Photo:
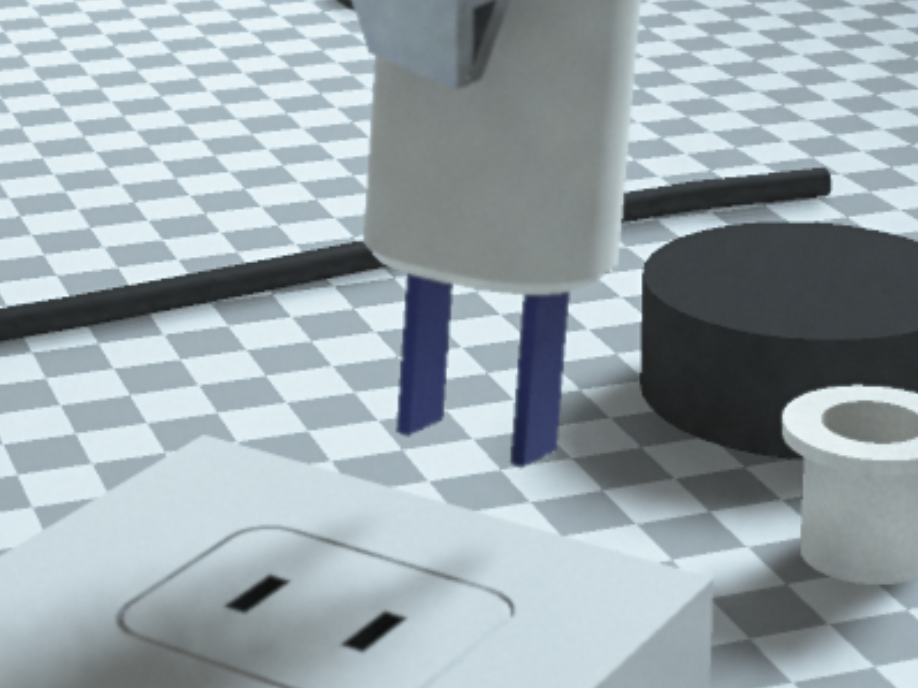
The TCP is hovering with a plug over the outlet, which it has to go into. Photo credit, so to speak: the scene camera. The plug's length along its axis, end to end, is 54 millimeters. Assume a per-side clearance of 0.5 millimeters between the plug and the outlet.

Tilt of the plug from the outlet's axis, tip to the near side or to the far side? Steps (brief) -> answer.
If it were straight, the plug would be seen about 65° from end-on
It's seen about 71° from end-on
Its back end leans 71 - 65 = 6° to the far side, so its tip points to the near side
Answer: Near side

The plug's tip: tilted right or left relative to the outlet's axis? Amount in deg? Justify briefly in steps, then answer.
Tip at [475, 444]
30 mm back along its center line: [498, 140]
If it were straight, that would be at [475, 148]
The difference has a component of 24.3 px right
At about 10.78 px/mm, that's 24.3 / 10.78 = 2.3 mm
Its back end leans asin(2.3 / 30) = 4° that way, so its tip points left
Answer: Left, 4°

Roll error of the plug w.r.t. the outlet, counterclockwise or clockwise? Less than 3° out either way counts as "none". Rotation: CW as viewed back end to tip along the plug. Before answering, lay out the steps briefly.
Across its tip, its midline runs from [413, 427] to [540, 462]
Matched to the outlet, that would run from [413, 427] to [540, 462]
So it's rolled about 0°
Answer: none

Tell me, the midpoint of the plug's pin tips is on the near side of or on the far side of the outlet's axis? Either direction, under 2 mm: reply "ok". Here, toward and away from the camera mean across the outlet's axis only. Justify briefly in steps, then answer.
Tip at [475, 444], outlet at [314, 612]
Gap along the axis ≈ 7.3 mm
Pushed straight in, it lands at [475, 513]
Its miss has a component of 98.5 px to the far side
Scale that way ≈ 5.05 px/mm
Offset = 98.5 / 5.05 = 19.5 mm
Answer: Far side

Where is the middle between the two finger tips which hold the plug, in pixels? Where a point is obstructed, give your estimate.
[497, 34]

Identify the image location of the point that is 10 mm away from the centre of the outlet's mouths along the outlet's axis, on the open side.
[312, 511]

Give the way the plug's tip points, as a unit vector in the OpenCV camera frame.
[-0.05, 0.98, 0.21]
